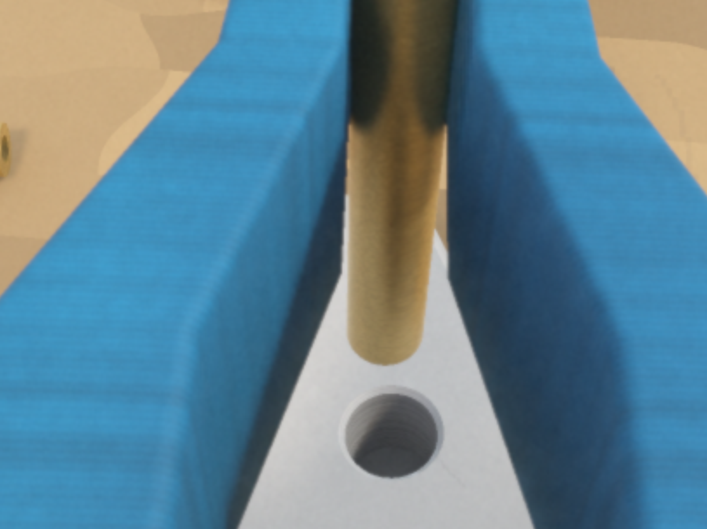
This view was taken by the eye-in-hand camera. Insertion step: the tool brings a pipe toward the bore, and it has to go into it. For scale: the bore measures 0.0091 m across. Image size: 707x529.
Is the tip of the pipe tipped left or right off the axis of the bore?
Left
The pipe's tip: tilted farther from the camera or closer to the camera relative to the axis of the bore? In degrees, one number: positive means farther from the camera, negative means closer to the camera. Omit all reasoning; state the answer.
+4
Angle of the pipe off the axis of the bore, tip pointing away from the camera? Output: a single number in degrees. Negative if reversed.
+4
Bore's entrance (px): x=391, y=432
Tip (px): x=384, y=330
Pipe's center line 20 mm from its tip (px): x=392, y=205
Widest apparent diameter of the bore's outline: 94 px
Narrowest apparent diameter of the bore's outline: 84 px
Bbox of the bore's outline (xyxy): [344, 390, 437, 475]
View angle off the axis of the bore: 28°
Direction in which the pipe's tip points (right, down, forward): [-0.05, 0.61, 0.79]
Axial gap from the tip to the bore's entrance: 18 mm
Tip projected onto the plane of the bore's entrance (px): x=385, y=427
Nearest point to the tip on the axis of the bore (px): x=391, y=335
